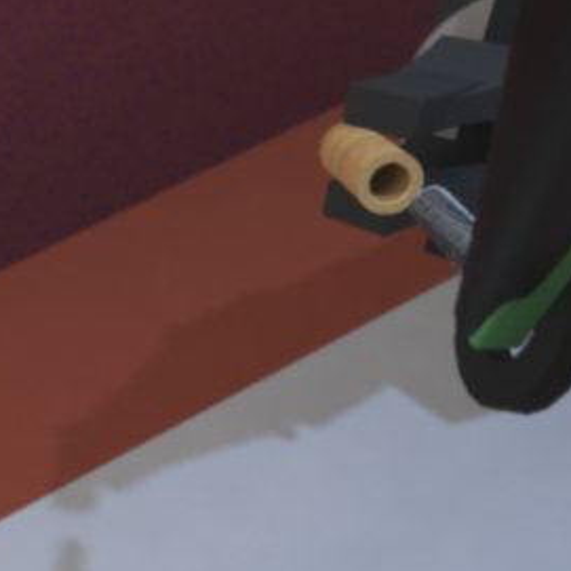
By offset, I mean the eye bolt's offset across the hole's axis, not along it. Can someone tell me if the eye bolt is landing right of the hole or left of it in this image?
It's landing right of it.
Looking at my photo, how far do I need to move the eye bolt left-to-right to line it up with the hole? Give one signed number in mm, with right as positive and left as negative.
-1.5 mm
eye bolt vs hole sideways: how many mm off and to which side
1.5 mm, right
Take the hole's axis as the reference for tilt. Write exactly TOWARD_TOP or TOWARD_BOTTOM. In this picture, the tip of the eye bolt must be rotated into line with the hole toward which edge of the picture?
TOWARD_BOTTOM
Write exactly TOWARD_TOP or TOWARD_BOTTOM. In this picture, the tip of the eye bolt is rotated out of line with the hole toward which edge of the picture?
TOWARD_TOP
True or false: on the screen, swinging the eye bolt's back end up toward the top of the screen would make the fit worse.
False
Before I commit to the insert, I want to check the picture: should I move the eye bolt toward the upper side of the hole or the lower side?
Move it toward the lower side in the picture.
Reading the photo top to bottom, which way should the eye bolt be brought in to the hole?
Toward the bottom
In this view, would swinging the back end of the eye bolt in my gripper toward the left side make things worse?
Yes
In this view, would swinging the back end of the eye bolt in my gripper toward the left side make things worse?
Yes
